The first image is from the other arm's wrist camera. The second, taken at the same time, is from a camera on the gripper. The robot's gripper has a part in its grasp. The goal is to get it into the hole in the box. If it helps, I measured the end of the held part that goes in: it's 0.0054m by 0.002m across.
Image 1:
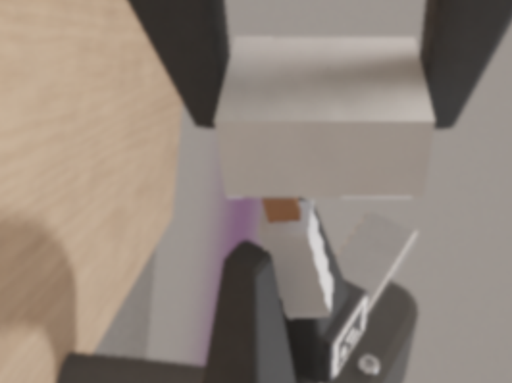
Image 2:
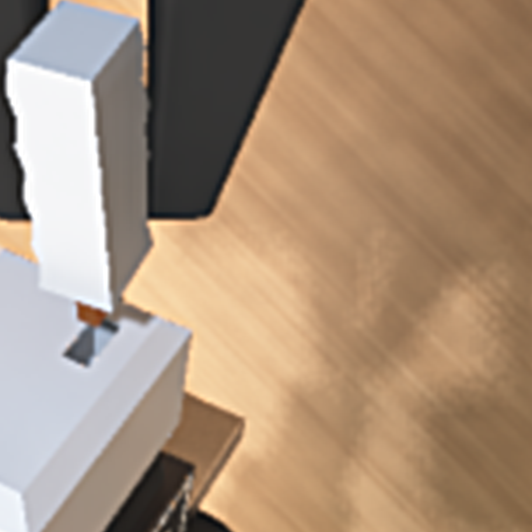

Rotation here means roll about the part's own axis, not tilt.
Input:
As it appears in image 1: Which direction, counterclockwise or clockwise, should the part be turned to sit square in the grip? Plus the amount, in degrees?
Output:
27 deg clockwise

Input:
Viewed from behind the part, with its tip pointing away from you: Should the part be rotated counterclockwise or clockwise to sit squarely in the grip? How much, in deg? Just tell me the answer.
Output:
27 deg counterclockwise

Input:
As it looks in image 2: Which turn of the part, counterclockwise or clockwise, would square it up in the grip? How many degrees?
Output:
27 deg counterclockwise

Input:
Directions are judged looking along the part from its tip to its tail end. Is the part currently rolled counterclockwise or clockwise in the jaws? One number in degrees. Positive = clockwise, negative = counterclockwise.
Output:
-27
